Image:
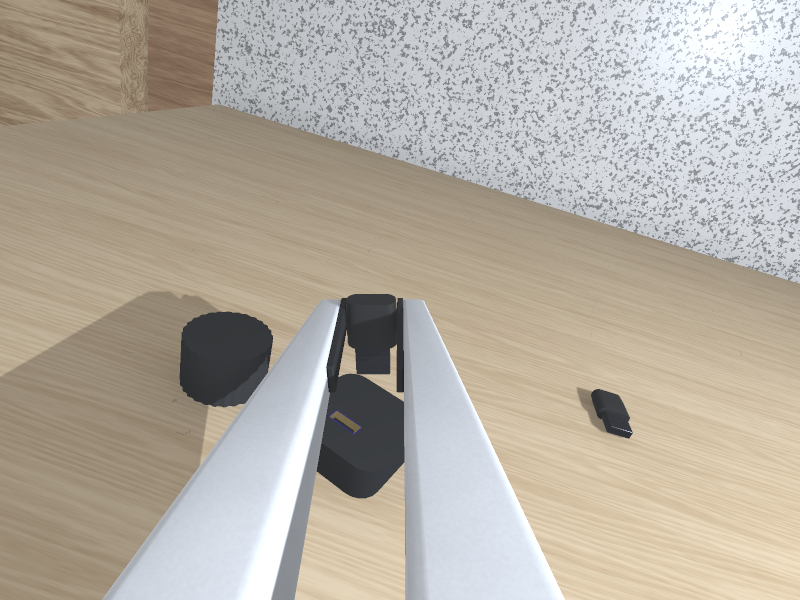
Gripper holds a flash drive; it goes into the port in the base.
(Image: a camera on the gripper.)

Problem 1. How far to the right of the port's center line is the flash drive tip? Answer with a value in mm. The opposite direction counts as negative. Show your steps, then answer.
Leading end at (373, 370), port at (345, 421)
Gap along the axis ≈ 27.5 mm
Pushed straight in, it lands at (357, 426)
Its miss has a component of 13.0 px right
Scale that way ≈ 2.59 px/mm
Offset = 13.0 / 2.59 = 5.0 mm
=> +5.0

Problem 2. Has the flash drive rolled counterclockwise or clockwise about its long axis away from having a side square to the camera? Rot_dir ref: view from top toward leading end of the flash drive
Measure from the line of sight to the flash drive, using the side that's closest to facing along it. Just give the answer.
clockwise

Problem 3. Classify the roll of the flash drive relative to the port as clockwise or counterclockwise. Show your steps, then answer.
Across its leading end, its midline runs from (356, 370) to (390, 370)
Matched to the port, that would run from (360, 365) to (387, 376)
So it's rolled about 33° counterclockwise
=> counterclockwise

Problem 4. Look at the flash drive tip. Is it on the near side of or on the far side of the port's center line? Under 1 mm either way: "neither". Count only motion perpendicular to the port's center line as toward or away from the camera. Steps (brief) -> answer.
Leading end at (373, 370), port at (345, 421)
Gap along the axis ≈ 27.5 mm
Pushed straight in, it lands at (357, 426)
Its miss has a component of 1.0 px to the near side
Scale that way ≈ 1.84 px/mm
Offset = 1.0 / 1.84 = 0.5 mm
=> neither

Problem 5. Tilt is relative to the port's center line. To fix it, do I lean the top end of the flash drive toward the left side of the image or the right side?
Right side

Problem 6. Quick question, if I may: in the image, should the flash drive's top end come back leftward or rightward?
It should come back 14° rightward.
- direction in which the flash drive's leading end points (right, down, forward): [0.00, 0.87, 0.49]
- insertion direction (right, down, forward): [-0.25, 0.85, 0.46]
